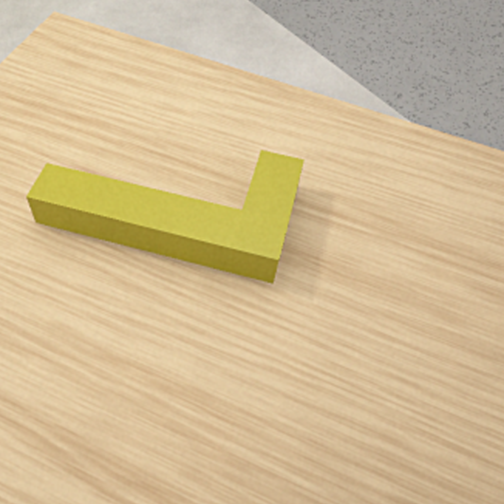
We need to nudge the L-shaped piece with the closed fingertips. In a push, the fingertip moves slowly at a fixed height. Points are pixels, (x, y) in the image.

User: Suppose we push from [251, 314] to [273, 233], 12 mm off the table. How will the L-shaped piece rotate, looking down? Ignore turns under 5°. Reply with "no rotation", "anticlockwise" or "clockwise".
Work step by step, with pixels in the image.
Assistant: In the image, it goes mostly up.
The center of mass is at [186, 215].
The push's line passes right of the center of mass.
Pushing up, right of the center of mass, turns it counterclockwise.
Answer: anticlockwise
